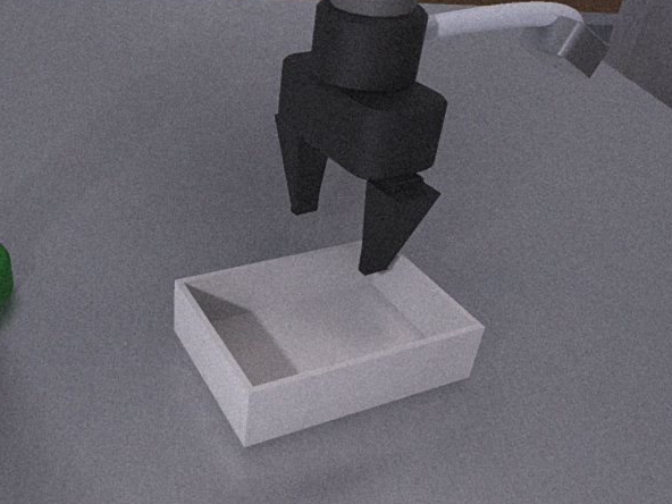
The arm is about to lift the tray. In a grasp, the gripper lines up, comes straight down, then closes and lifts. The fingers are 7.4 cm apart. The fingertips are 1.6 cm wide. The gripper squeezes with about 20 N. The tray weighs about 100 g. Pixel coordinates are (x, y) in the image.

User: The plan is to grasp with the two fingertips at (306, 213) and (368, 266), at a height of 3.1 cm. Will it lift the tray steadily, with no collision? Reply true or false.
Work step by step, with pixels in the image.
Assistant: Way in: clear.
The fingers overlap it by 0.8 cm from their tips.
Width at the pads: 0.4 cm
Once gripped, the pads press on it head-on.
Weight: about 100 g
Center of mass: (320, 336), 7.2 cm horizontally from the middle of where it's gripped
The pads can hold that.
Answer: true
